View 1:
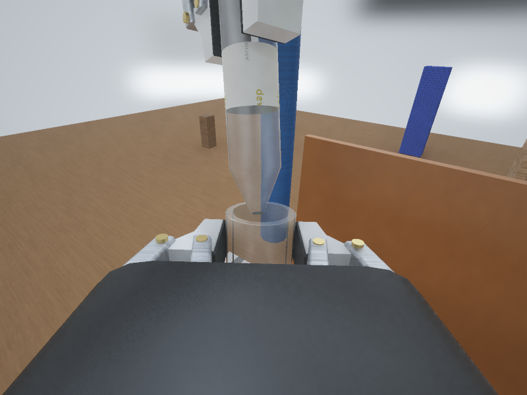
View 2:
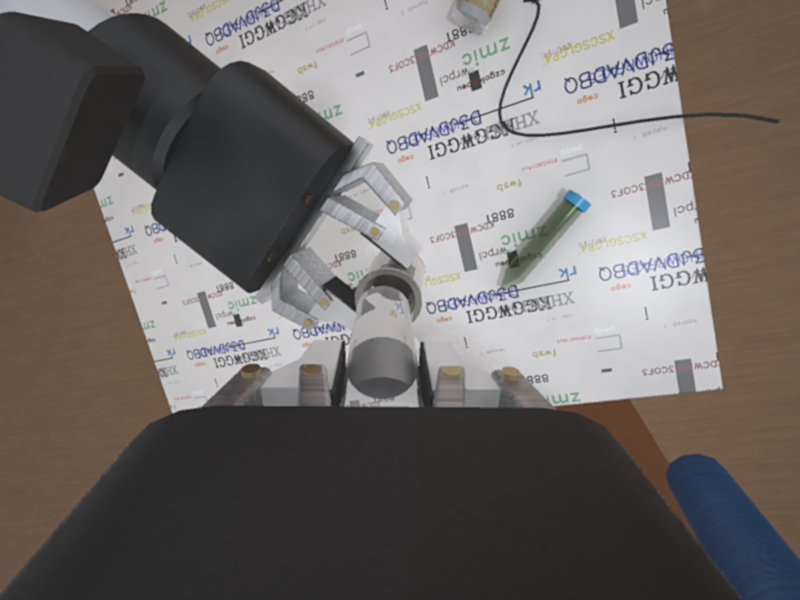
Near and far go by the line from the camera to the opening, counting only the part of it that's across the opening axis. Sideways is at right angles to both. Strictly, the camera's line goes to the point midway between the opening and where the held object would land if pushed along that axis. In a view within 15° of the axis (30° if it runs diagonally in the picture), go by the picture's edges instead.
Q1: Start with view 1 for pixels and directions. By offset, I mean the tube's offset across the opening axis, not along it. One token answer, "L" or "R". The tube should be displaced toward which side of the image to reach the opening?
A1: R
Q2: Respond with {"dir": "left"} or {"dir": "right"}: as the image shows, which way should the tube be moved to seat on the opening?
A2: {"dir": "right"}
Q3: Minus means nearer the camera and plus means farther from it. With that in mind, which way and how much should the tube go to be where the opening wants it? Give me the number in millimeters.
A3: +3.8 mm
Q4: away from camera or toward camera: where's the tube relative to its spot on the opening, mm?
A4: toward camera, 3.8 mm
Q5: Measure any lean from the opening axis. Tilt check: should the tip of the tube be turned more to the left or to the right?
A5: left
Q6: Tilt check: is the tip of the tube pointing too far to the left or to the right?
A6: right
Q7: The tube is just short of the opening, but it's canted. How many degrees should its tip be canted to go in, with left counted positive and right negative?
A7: +4°
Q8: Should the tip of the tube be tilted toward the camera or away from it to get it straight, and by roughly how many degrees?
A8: Away from the camera, 7°
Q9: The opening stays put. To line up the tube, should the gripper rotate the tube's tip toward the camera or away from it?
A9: Rotate the tip 7° away from the camera.
